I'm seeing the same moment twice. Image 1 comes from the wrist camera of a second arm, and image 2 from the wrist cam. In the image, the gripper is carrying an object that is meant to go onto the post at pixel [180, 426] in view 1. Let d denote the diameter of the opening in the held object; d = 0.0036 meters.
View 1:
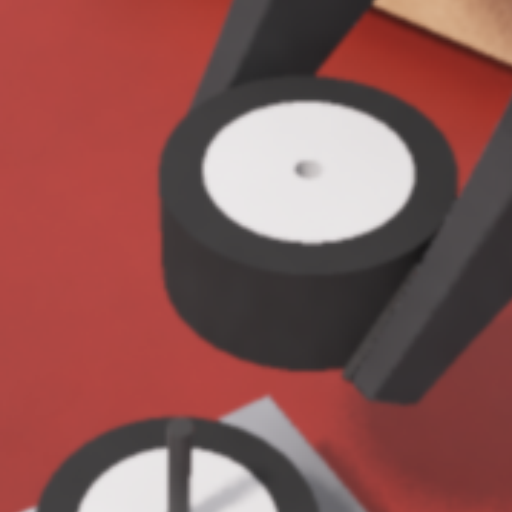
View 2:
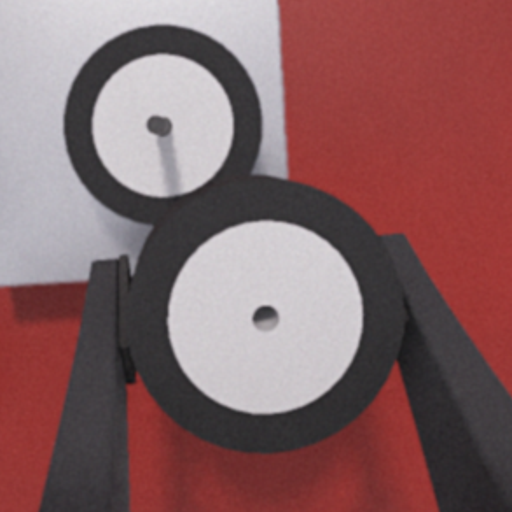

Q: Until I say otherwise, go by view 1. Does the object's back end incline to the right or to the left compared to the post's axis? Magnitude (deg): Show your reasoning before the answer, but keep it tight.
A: Leading end at (305, 270)
10 mm back along its center line: (307, 213)
If it were straight, that would be at (310, 215)
The difference has a component of 3.1 px to the left
At about 8.13 px/mm, that's 3.1 / 8.13 = 0.4 mm
Its back end leans asin(0.4 / 10) = 2° that way, so its leading end points to the right
Answer: left, 2°

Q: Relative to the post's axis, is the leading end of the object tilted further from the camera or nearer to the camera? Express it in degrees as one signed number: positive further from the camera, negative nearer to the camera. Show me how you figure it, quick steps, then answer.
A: If it were straight, the object would be seen about 44° from end-on
It's seen about 45° from end-on
Its back end leans 45 - 44 = 1° further from the camera, so its leading end points nearer to the camera
Answer: -1

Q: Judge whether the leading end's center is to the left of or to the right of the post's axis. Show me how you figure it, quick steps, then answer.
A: Leading end at (305, 270), post at (180, 426)
Gap along the axis ≈ 0.9 mm
Pushed straight on, it lands at (304, 275)
Its miss has a component of 114.7 px to the right
Scale that way ≈ 8.19 px/mm
Offset = 114.7 / 8.19 = 14.0 mm
Answer: right

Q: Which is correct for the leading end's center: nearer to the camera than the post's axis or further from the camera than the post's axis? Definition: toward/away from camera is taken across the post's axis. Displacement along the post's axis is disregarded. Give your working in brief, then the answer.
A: Leading end at (305, 270), post at (180, 426)
Gap along the axis ≈ 0.9 mm
Pushed straight on, it lands at (304, 275)
Its miss has a component of 157.7 px further from the camera
Scale that way ≈ 6.12 px/mm
Offset = 157.7 / 6.12 = 25.8 mm
Answer: further
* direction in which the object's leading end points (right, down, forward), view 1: [-0.03, 0.71, 0.70]
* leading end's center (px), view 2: (250, 291)
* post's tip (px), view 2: (155, 124)
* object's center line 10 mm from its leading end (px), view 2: (258, 306)
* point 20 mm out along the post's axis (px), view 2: (145, 122)
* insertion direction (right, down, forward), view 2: [0.02, -0.10, 0.99]
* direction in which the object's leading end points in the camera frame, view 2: [-0.03, -0.08, 1.00]
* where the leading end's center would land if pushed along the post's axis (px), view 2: (250, 290)
